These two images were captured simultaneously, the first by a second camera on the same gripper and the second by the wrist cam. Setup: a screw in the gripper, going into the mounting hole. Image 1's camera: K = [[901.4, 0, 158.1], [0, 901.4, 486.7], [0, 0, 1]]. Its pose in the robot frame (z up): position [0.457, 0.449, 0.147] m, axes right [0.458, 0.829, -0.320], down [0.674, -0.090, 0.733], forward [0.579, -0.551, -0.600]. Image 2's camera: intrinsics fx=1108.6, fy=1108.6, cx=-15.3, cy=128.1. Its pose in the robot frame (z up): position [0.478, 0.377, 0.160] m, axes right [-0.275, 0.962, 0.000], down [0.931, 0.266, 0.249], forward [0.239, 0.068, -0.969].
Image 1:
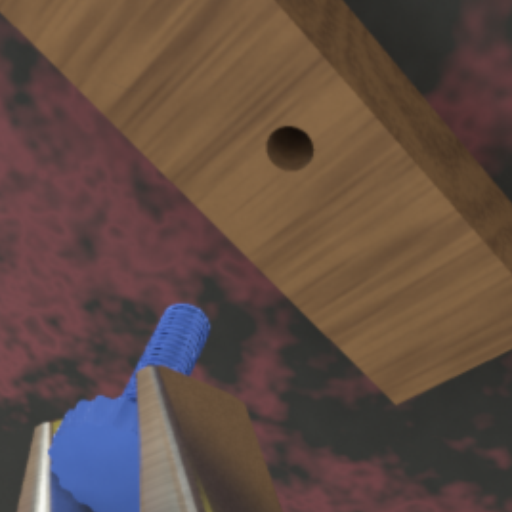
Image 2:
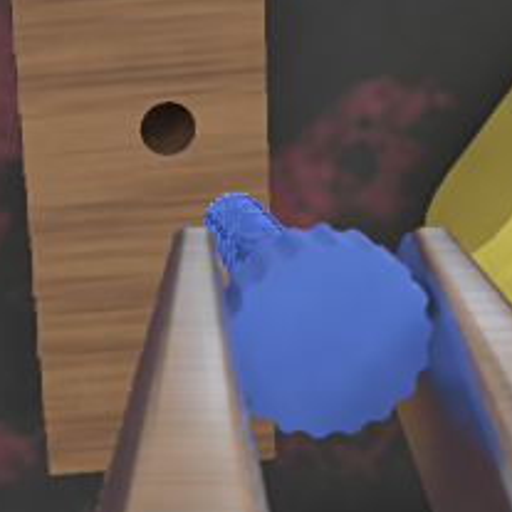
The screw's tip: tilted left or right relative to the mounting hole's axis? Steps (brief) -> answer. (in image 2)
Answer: Tip at [234, 222]
20 mm back along its center line: [320, 330]
If it were straight, that would be at [308, 336]
The difference has a component of 11.9 px right
At about 17.14 px/mm, that's 11.9 / 17.14 = 0.7 mm
Its tail end leans asin(0.7 / 20) = 2° that way, so its tip points left
Answer: left
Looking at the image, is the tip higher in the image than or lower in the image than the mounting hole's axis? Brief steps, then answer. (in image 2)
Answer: Tip at [234, 222], mounting hole at [168, 128]
Gap along the axis ≈ 36.2 mm
Pushed straight in, it lands at [160, 111]
Its miss has a component of 17.7 px up in the image
Scale that way ≈ 9.02 px/mm
Offset = 17.7 / 9.02 = 2.0 mm
Answer: higher
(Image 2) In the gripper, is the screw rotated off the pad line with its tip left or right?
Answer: left
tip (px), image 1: [187, 322]
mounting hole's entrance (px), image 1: [289, 149]
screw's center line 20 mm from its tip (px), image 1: [120, 461]
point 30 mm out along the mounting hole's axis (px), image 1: [222, 295]
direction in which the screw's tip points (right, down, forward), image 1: [0.31, -0.71, 0.63]
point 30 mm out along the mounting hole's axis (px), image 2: [226, 220]
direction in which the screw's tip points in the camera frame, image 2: [-0.03, -0.23, 0.97]
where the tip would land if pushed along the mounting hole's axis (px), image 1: [274, 140]
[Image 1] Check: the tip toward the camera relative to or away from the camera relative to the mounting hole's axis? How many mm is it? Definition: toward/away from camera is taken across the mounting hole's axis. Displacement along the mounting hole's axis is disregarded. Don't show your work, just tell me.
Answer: toward, 0.2 mm
